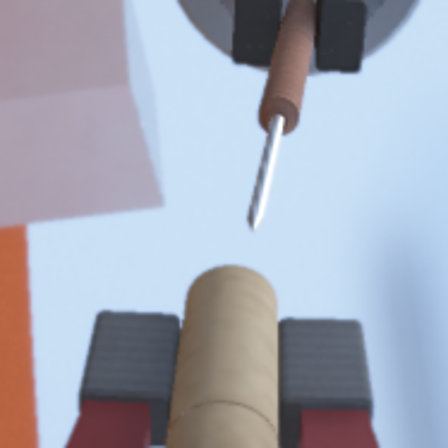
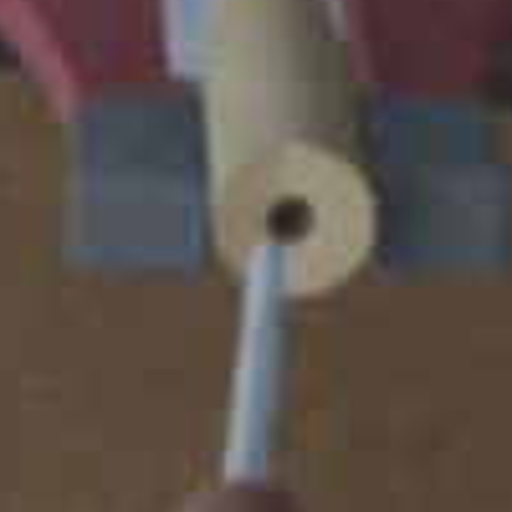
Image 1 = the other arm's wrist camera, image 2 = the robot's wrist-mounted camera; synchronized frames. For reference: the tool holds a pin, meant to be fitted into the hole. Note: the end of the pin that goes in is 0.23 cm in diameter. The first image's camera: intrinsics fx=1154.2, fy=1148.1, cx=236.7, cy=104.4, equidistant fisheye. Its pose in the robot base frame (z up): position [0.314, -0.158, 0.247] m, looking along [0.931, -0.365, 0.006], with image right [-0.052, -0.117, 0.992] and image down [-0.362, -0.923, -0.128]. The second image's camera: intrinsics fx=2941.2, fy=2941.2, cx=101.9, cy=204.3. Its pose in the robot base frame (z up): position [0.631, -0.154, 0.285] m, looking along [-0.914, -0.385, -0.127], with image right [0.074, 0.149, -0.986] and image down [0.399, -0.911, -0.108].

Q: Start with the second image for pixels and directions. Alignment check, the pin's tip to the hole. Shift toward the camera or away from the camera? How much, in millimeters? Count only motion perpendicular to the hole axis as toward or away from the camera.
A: Away, 4.4 mm
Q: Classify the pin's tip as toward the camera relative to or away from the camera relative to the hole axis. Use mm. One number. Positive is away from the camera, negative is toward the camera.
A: -4.4
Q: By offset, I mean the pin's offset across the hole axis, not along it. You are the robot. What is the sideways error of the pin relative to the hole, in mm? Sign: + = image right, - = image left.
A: -1.7 mm
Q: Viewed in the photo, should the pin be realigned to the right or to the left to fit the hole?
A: Right
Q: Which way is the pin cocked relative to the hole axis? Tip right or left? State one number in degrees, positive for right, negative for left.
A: 5
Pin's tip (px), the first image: (252,231)
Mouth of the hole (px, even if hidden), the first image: (231,304)
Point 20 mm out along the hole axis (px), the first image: (235,230)
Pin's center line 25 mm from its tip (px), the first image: (269,155)
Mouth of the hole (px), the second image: (293,222)
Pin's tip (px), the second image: (271,238)
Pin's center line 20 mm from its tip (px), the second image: (257,367)
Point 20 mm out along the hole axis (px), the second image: (310,341)
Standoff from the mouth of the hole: 12.3 mm
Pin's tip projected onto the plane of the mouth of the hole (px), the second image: (263,169)
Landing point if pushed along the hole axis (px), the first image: (250,277)
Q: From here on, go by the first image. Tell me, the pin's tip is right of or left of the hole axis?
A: Right
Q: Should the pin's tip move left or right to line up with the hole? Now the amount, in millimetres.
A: Left, 2.3 mm
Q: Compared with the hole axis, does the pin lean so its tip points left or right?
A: Left
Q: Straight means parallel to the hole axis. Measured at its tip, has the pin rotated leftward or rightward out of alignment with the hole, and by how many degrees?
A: Leftward, 5°
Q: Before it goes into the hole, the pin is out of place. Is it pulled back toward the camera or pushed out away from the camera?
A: Pulled back
